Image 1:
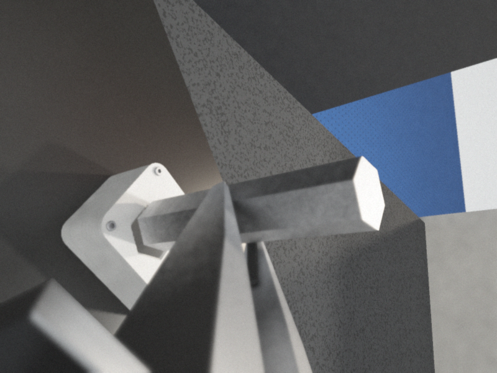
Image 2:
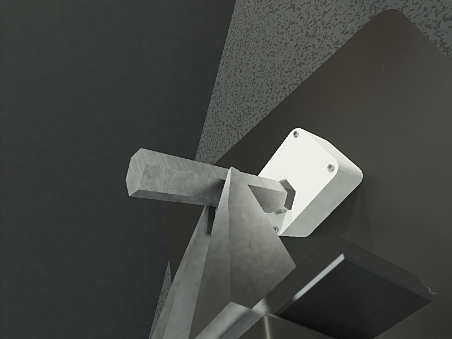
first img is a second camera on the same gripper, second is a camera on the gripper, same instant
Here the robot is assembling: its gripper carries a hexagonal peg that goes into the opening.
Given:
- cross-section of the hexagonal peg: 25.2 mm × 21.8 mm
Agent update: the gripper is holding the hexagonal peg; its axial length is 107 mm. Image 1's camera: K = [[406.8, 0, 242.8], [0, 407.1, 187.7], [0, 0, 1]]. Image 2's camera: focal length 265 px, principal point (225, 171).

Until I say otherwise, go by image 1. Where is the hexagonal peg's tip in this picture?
(158, 226)
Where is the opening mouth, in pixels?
(153, 232)
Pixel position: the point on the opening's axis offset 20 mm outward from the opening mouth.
(181, 228)
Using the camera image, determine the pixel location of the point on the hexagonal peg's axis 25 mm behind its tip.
(194, 220)
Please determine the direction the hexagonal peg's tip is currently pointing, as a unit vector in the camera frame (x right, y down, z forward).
[-0.78, 0.16, 0.61]
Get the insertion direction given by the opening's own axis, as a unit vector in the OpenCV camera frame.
[-0.78, 0.16, 0.61]
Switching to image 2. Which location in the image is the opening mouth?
(280, 196)
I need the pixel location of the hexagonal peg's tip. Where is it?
(274, 197)
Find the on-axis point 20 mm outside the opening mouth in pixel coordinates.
(262, 193)
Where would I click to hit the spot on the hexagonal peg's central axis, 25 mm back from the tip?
(250, 192)
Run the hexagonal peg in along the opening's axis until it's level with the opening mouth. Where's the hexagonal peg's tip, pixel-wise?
(277, 197)
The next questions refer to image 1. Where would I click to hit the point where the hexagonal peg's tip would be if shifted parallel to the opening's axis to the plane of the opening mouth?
(152, 227)
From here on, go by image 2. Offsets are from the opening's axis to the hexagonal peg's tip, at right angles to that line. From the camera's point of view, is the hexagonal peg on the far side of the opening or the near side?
The far side
